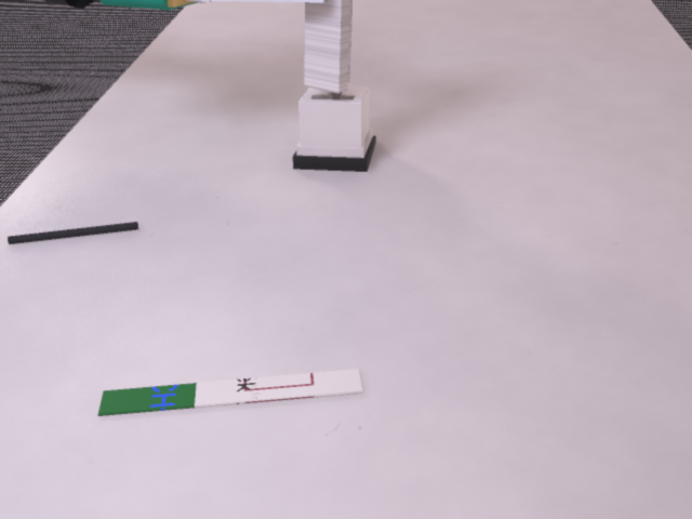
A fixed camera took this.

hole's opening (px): (334, 93)
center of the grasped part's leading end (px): (333, 86)
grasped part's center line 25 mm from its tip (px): (334, 50)
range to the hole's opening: 60.1 cm
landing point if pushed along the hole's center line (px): (333, 96)
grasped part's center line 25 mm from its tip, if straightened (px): (332, 50)
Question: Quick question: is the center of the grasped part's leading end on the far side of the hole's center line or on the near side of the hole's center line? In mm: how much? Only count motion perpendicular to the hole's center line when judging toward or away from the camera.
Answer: Hard to tell from this view: somewhere between 16 mm to the near side and 3 mm to the near side. A closer look or another angle would help.
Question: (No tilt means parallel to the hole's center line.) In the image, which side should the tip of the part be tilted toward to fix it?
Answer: Right
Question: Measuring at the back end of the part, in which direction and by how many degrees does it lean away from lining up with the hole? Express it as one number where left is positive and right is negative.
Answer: -3°
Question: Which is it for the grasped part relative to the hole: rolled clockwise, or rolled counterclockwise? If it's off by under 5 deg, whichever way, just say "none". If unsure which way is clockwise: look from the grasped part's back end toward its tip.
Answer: clockwise
